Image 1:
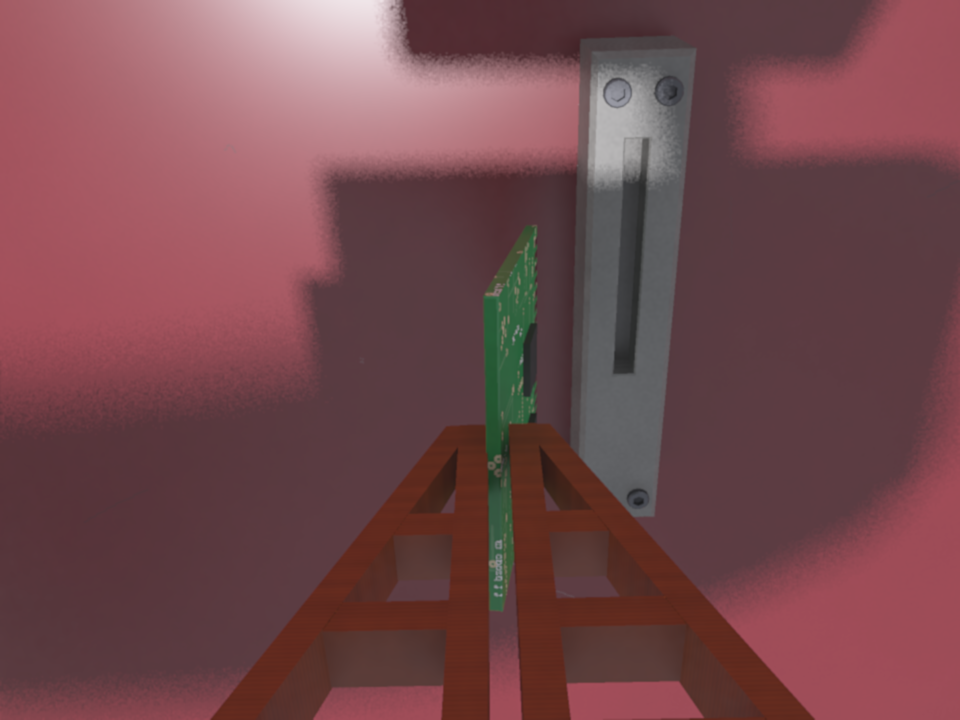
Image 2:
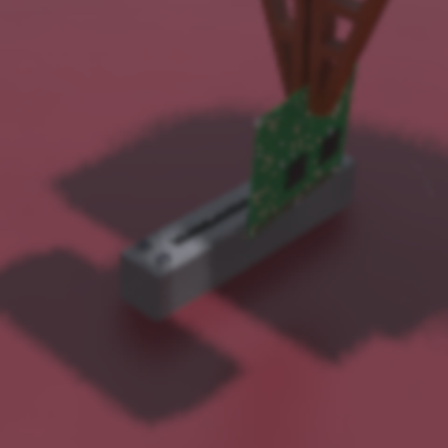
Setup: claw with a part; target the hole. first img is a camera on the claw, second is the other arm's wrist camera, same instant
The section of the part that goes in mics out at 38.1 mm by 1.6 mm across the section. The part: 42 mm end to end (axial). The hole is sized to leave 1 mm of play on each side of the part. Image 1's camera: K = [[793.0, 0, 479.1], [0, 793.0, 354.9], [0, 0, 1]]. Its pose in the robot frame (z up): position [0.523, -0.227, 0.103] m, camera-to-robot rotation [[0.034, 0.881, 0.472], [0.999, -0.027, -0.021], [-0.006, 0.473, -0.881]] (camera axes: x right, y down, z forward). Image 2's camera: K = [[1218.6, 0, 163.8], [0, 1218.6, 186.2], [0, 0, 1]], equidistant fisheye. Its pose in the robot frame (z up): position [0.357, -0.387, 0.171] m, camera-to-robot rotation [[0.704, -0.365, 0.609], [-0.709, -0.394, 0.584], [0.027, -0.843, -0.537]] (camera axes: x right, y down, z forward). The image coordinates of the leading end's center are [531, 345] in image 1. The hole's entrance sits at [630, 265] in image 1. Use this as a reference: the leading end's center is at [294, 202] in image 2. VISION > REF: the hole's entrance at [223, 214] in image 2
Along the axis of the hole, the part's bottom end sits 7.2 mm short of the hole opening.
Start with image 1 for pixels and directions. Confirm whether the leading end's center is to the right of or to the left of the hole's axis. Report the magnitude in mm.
18 mm left

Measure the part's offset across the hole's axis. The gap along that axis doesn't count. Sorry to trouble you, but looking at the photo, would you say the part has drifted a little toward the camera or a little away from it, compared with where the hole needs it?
away

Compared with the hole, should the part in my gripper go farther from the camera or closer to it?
It should go closer to the camera.

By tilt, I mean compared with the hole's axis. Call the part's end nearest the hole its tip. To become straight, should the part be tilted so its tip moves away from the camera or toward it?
It should be tilted so its tip moves toward the camera.

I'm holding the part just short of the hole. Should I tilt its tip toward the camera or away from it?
Toward the camera.

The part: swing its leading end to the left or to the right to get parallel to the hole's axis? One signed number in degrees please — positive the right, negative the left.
-6

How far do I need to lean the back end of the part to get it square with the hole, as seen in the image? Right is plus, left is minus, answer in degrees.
6°

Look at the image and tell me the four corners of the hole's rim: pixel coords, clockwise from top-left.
[625, 139], [649, 138], [634, 374], [613, 374]

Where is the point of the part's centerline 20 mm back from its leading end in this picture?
[516, 392]

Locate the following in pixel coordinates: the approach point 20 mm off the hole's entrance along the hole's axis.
[653, 319]

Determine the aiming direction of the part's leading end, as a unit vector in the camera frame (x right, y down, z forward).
[0.16, -0.33, 0.93]

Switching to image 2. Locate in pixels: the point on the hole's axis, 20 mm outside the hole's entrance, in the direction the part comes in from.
[227, 152]

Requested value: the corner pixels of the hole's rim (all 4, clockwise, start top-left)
[168, 240], [266, 185], [275, 190], [177, 246]

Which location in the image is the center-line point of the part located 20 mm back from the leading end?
[301, 149]

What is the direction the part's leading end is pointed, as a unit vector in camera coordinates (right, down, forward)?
[-0.02, 0.71, 0.71]

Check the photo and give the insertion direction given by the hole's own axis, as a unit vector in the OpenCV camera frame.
[-0.03, 0.84, 0.54]

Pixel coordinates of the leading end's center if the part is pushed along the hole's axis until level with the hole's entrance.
[291, 224]

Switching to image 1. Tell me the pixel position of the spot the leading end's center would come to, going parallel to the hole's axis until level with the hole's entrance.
[529, 325]
